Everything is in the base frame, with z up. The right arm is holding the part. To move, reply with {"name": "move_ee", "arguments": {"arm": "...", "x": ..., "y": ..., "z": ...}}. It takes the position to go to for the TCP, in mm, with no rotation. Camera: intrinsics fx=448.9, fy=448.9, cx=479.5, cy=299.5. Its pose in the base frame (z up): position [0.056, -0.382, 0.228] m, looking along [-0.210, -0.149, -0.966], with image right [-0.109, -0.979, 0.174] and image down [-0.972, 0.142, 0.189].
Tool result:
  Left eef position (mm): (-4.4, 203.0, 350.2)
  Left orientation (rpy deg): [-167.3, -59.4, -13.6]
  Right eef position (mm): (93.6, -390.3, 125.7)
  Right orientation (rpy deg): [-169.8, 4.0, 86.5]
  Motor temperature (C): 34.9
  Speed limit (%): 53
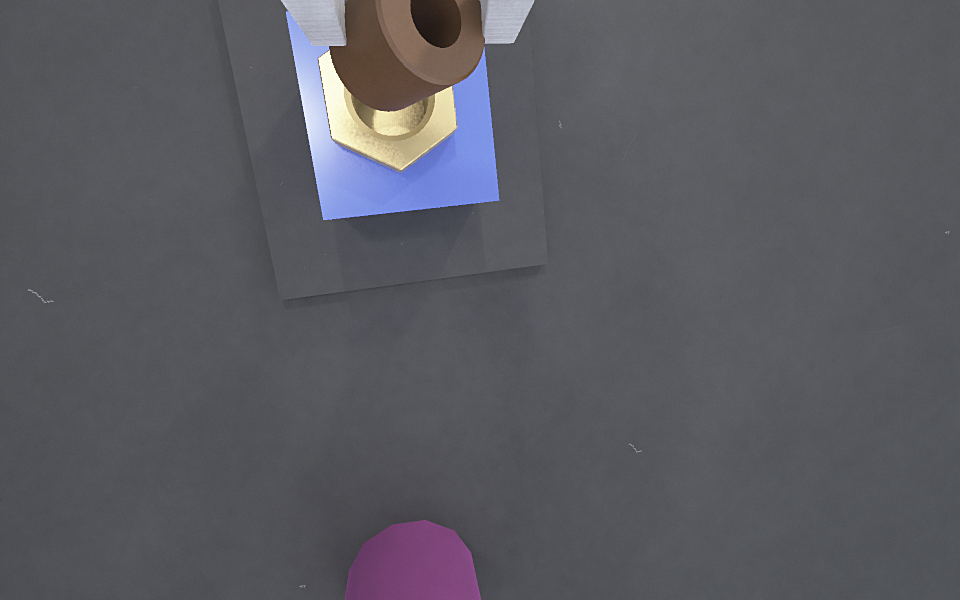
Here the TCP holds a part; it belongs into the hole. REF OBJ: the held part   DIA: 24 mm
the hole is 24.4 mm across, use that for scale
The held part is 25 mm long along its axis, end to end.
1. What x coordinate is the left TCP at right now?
-4.4
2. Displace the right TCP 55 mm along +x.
{"name": "move_ee", "arguments": {"arm": "right", "x": 148.6, "y": -390.3, "z": 125.7}}
